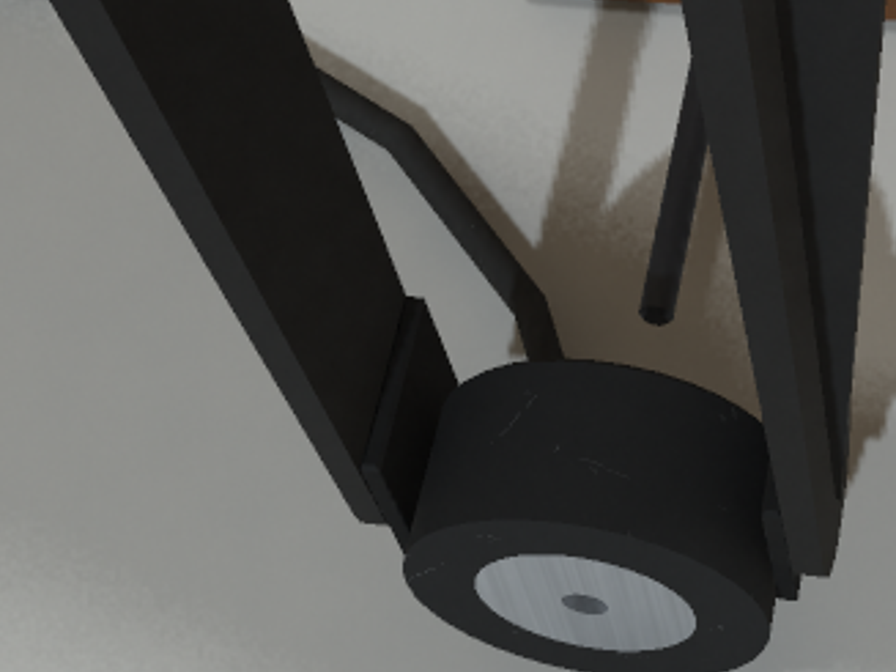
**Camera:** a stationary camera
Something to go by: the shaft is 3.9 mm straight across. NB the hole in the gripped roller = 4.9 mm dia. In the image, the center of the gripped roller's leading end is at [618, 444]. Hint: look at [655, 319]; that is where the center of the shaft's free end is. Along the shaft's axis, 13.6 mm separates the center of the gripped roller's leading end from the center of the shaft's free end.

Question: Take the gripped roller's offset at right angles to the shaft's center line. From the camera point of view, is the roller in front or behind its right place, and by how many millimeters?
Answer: Behind, 3.8 mm
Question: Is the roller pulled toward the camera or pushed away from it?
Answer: pushed
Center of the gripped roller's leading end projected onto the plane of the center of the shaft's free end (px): [641, 333]
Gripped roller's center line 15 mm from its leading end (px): [591, 574]
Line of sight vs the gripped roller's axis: 64 degrees
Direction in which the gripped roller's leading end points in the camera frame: [0.17, -0.81, 0.57]
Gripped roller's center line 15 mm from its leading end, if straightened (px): [591, 575]
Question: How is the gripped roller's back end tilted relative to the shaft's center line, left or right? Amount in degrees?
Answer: 0 degrees
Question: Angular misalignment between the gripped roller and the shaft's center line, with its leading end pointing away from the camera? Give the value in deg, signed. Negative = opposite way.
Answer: +1
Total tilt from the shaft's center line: 1 degree
